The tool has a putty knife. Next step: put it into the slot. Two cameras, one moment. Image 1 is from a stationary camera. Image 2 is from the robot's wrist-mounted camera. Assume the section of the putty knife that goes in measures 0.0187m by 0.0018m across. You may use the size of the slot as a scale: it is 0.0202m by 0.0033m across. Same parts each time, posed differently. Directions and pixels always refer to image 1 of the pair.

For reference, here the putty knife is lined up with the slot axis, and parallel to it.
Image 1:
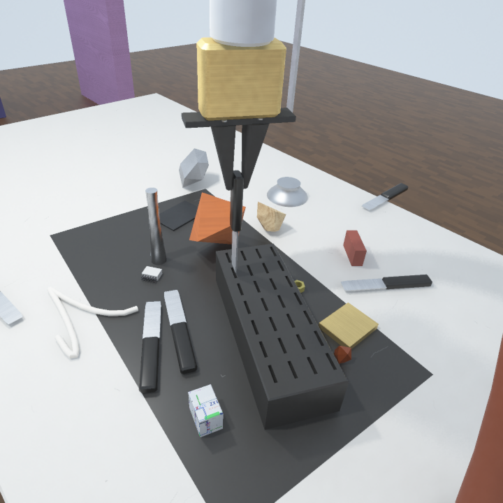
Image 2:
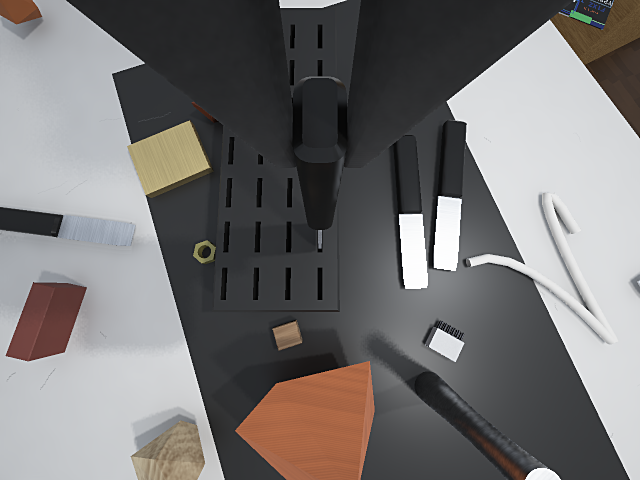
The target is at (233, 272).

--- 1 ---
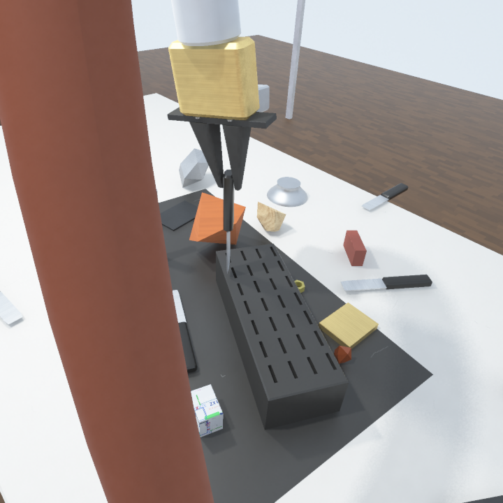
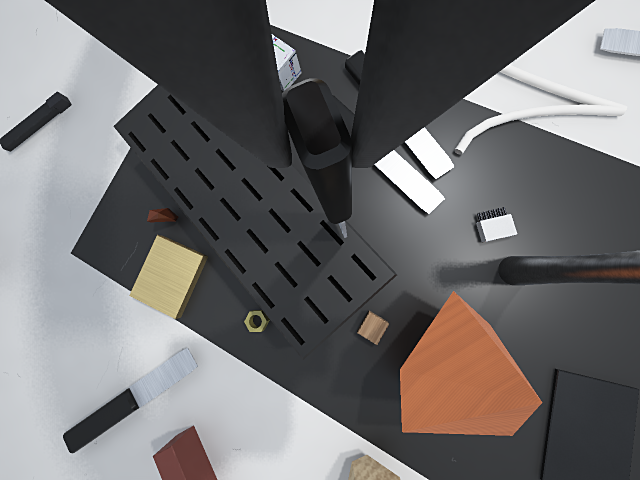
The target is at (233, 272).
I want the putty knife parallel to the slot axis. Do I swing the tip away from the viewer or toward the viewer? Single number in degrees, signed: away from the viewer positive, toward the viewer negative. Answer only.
1

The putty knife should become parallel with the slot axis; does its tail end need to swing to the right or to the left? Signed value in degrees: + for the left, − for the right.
-1

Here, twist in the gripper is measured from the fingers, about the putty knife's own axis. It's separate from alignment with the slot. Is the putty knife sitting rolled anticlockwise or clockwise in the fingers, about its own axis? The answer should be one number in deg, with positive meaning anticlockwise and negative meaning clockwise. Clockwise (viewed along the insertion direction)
22

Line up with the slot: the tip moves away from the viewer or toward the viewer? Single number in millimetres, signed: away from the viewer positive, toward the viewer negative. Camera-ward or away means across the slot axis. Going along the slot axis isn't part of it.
0.6

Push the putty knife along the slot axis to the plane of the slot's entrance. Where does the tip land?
(228, 272)

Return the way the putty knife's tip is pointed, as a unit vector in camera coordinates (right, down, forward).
[-0.04, 0.80, 0.59]

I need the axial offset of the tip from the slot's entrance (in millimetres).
6.2

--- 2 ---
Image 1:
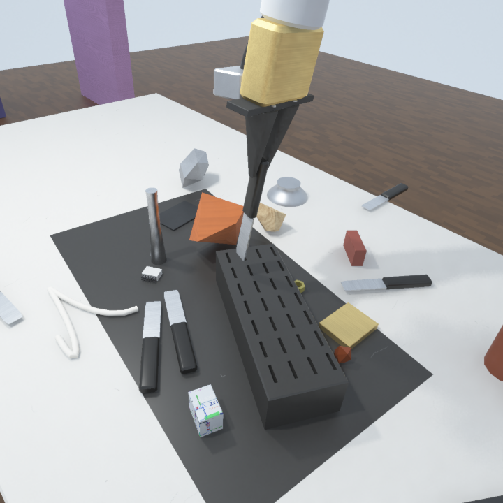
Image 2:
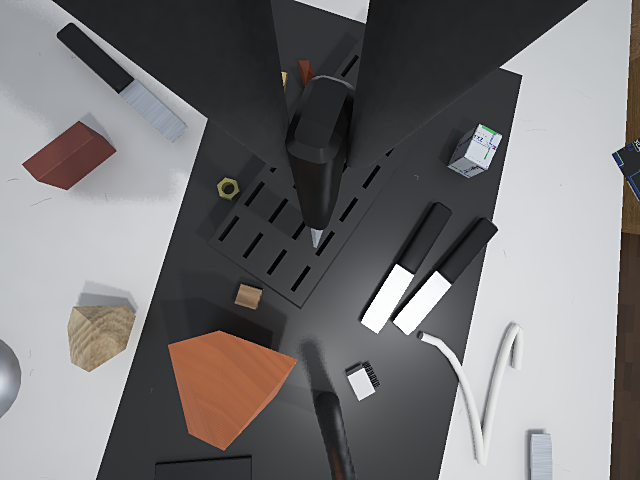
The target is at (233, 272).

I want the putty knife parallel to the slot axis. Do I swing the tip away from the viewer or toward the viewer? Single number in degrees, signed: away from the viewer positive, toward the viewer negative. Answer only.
1

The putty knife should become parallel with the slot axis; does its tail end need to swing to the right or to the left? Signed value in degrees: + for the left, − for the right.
8

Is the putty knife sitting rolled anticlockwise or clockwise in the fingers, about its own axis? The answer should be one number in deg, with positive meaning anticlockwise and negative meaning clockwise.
-20

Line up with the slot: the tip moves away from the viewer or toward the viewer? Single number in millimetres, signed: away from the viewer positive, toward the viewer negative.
-1.8

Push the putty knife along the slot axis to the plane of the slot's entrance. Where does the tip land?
(239, 271)

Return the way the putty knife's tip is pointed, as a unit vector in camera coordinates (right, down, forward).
[-0.18, 0.79, 0.59]

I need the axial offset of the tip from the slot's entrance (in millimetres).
23.6

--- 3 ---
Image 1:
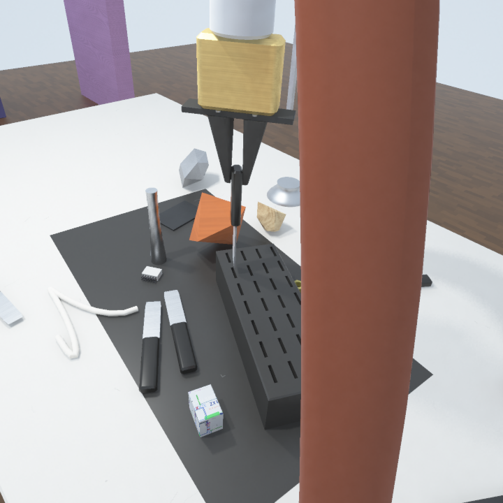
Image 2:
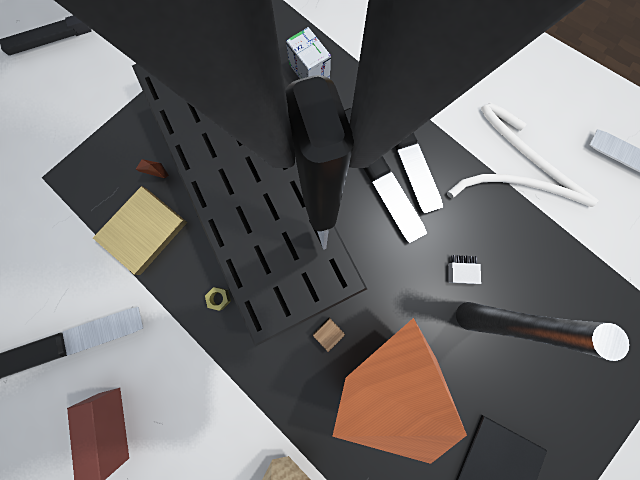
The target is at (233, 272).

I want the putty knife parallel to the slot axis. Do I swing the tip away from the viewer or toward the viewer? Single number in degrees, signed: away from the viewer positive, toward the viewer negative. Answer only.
0

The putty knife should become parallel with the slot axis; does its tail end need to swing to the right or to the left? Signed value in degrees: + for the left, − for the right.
0

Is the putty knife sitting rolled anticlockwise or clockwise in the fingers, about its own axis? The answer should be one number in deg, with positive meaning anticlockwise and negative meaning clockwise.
17

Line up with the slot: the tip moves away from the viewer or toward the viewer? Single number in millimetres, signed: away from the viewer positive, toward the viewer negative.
-4.9

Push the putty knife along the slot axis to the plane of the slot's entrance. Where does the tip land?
(233, 270)

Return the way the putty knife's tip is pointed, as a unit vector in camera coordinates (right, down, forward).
[-0.05, 0.79, 0.61]

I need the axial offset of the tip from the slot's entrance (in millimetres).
10.7

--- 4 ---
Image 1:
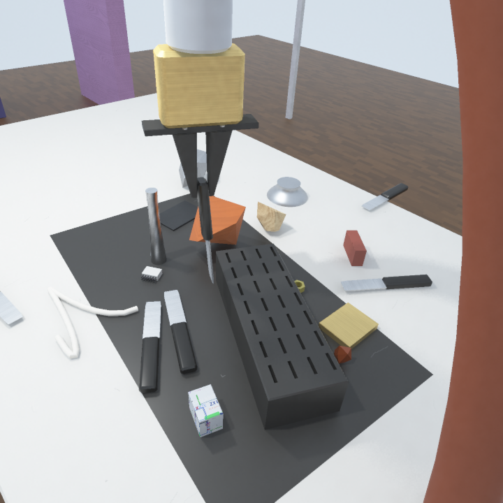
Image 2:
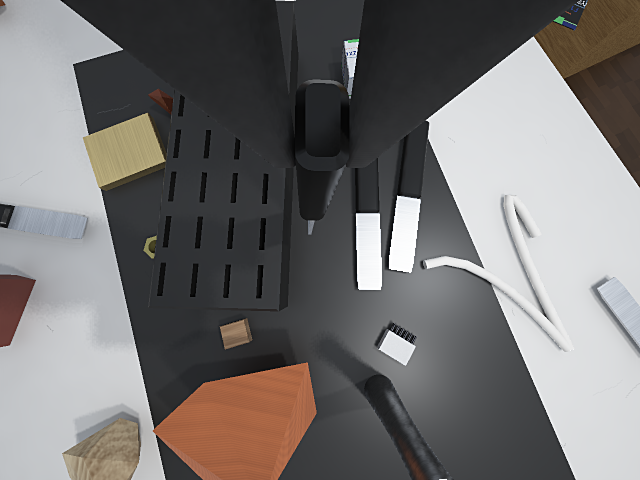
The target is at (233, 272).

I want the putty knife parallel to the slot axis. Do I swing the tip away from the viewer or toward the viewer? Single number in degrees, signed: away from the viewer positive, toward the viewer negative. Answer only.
4

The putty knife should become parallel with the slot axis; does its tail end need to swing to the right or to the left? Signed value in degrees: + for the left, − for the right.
-4

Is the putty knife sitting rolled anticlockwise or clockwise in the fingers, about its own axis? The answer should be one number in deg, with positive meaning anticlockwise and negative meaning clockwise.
0

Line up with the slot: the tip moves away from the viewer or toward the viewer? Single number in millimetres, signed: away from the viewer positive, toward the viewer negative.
15.2

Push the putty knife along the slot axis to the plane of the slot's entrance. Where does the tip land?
(211, 280)

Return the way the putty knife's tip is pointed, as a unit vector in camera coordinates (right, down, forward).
[0.03, 0.83, 0.56]

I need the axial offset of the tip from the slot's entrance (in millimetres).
2.3
